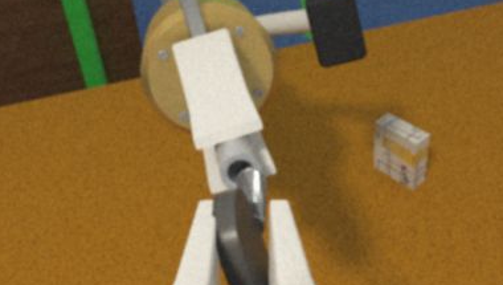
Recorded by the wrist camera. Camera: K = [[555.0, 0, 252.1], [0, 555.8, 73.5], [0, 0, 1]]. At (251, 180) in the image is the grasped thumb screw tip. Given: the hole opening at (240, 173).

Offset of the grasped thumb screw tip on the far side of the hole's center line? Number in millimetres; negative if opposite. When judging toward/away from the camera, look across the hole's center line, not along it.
-8.5
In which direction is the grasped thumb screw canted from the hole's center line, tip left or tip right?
right
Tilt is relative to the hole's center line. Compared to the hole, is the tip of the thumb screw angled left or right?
Right.
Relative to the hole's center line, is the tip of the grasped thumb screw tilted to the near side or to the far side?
near side
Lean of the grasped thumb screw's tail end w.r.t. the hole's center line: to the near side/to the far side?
far side
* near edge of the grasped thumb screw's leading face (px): (247, 168)
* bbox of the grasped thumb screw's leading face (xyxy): [237, 167, 265, 192]
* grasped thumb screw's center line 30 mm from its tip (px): (246, 254)
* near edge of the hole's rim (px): (237, 161)
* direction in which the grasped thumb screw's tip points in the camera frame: [0.03, -0.36, 0.93]
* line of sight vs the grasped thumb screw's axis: 32°
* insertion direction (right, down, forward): [-0.15, -0.26, 0.95]
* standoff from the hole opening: 22.9 mm
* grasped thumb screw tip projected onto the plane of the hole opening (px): (240, 146)
